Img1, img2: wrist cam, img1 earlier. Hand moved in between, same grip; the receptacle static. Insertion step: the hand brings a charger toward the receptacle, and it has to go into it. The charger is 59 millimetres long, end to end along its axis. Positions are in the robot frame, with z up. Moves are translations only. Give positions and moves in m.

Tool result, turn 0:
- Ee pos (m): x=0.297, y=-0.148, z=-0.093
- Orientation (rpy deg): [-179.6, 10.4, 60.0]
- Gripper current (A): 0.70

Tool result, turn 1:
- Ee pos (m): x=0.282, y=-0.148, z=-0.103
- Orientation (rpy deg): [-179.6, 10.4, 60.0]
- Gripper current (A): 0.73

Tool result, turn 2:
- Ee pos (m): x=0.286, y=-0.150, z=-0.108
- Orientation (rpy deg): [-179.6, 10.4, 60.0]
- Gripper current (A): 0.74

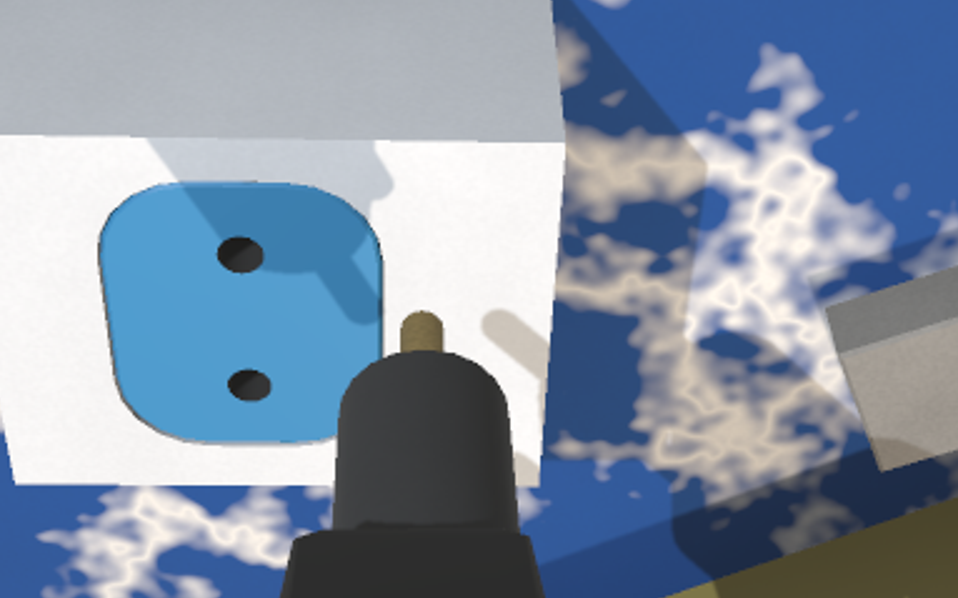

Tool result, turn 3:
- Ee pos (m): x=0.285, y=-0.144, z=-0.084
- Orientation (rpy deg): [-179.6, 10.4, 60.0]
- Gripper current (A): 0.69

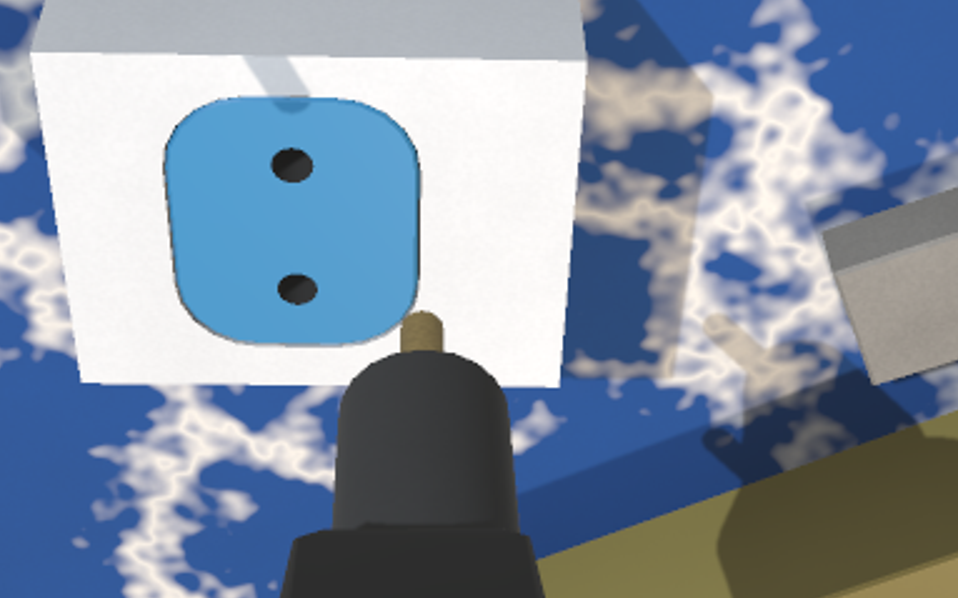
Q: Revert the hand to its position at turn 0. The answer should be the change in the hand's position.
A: x=0.012, y=-0.004, z=-0.009
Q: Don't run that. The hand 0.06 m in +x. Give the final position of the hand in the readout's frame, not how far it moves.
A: x=0.345, y=-0.144, z=-0.084
